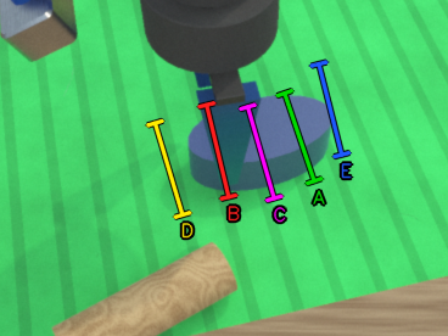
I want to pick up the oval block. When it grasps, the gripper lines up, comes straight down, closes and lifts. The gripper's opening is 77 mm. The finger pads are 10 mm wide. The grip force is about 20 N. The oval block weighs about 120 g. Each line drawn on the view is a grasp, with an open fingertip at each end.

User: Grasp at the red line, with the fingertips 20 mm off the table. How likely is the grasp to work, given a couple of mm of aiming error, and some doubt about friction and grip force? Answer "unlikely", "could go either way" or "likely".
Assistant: likely
